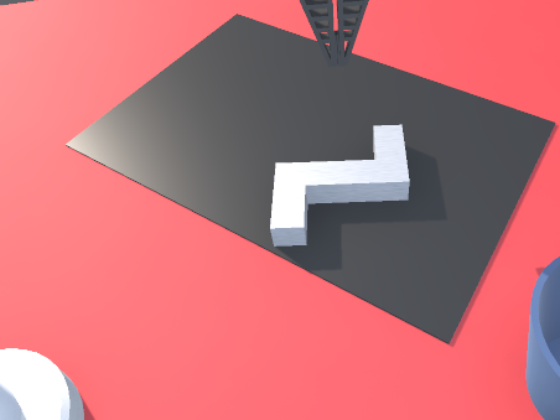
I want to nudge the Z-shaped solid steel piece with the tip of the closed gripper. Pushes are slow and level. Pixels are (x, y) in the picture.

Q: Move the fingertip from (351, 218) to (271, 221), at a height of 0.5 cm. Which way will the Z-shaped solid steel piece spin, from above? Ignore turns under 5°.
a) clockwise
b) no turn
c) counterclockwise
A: a
